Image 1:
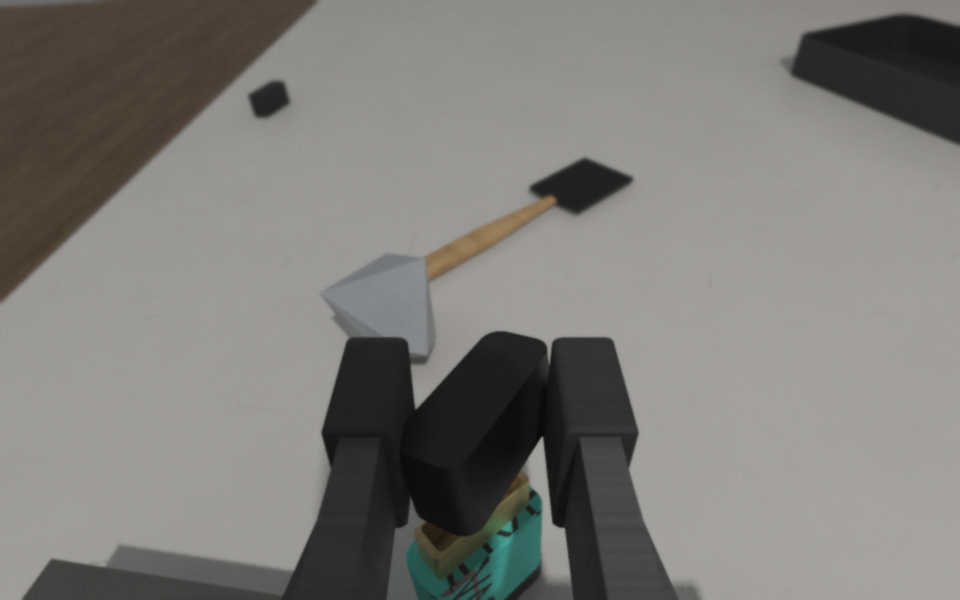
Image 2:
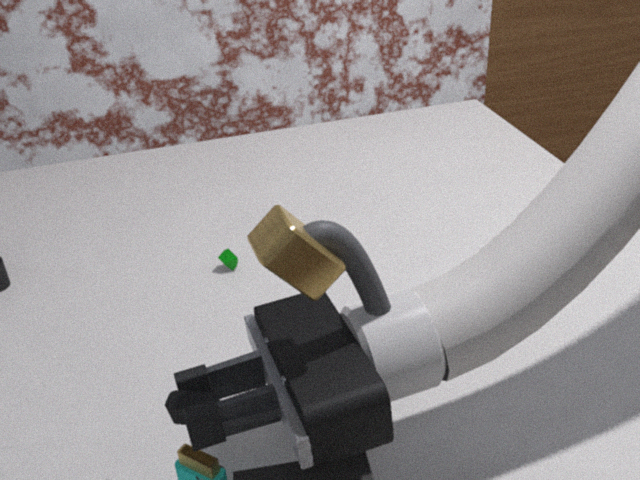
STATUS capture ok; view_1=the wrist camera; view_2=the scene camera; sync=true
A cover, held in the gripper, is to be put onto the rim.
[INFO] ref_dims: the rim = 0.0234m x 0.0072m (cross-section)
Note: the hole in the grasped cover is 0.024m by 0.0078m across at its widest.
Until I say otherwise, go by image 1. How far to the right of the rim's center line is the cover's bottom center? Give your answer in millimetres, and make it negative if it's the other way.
4

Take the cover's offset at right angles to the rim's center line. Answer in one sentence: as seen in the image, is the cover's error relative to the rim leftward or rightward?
Its error is rightward.

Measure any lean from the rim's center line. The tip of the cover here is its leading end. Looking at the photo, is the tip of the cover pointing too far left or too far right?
It's pointing too far right.

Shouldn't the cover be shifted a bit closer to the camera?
No

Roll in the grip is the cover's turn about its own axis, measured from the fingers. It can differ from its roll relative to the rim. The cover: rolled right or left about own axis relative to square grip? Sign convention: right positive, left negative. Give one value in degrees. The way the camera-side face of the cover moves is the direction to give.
-31.6

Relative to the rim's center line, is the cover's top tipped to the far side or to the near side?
far side

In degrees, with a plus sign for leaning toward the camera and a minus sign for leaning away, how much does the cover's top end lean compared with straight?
-9.4°

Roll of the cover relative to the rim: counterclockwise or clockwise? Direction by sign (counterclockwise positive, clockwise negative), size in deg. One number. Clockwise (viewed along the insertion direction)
18.7
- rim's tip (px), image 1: (473, 504)
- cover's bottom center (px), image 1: (489, 457)
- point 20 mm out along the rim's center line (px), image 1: (465, 442)
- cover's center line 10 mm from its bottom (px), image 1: (479, 409)
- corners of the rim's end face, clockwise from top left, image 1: (411, 531), (506, 455), (531, 479), (435, 561)
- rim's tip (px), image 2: (197, 455)
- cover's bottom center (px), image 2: (199, 416)
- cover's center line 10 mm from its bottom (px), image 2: (193, 405)
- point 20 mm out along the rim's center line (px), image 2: (191, 428)
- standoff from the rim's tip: 23 mm
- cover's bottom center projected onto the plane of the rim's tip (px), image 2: (205, 447)
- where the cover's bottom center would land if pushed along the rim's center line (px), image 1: (495, 528)

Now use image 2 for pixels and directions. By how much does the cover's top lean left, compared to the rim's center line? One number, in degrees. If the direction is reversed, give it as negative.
8.8

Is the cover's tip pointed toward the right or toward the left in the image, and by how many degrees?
Toward the right, 8.8°
